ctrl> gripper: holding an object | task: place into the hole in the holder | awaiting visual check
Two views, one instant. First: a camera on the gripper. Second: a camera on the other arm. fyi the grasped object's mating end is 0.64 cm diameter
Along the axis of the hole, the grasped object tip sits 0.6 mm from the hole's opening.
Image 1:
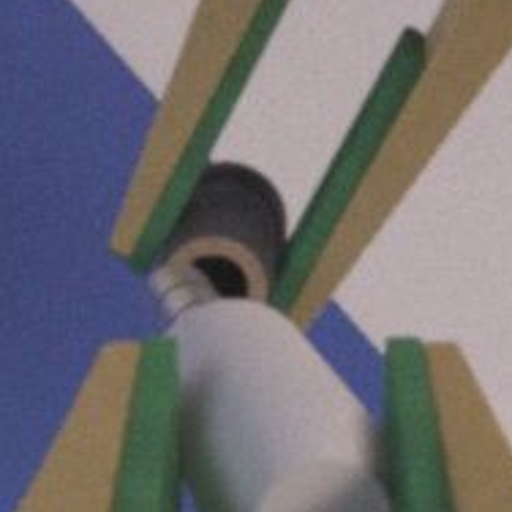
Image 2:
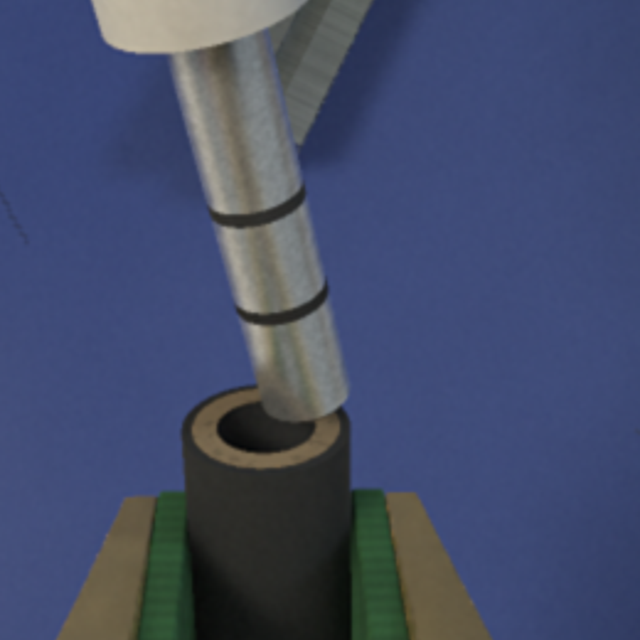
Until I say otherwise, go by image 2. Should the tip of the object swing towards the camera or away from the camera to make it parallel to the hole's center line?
Towards
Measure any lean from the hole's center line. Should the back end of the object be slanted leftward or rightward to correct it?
It should be slanted rightward.
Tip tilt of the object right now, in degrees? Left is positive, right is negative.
-11°
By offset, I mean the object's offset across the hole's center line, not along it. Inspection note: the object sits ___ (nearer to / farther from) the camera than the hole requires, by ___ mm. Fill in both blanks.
Farther from, 1.9 mm
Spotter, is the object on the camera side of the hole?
No
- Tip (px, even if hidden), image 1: (176, 293)
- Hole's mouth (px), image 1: (213, 289)
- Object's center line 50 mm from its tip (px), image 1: (283, 463)
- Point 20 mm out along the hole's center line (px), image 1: (204, 340)
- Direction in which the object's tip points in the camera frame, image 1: [-0.22, -0.18, 0.96]
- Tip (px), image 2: (308, 404)
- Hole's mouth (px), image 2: (265, 427)
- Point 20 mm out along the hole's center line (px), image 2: (255, 158)
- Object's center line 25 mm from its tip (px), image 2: (227, 82)
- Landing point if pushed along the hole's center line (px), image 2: (308, 411)
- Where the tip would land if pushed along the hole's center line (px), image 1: (176, 291)
